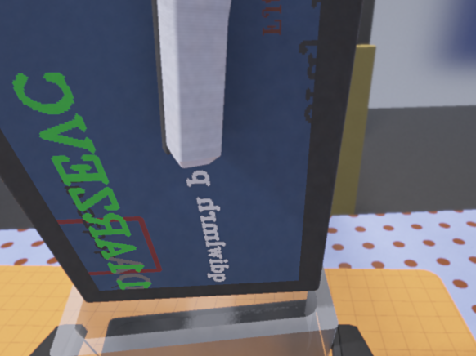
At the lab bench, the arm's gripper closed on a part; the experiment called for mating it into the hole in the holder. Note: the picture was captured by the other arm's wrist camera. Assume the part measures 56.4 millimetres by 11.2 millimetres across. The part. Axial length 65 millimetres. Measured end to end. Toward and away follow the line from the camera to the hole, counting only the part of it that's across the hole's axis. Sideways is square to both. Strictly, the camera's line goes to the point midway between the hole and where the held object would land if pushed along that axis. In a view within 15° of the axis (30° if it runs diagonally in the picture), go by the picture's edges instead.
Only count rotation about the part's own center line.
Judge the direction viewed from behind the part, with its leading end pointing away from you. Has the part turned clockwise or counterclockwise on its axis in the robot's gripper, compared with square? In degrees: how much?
Clockwise, 29°
